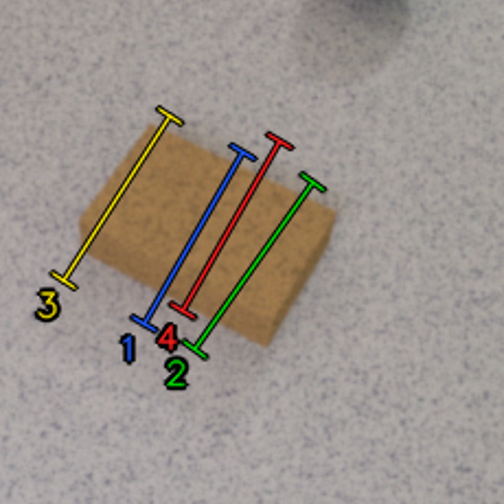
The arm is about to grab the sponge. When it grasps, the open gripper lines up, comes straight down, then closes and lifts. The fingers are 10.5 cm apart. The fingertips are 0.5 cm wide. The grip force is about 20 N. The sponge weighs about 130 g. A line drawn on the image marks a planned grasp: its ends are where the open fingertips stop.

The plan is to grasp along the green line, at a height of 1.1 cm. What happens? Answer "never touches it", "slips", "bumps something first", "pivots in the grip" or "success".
success
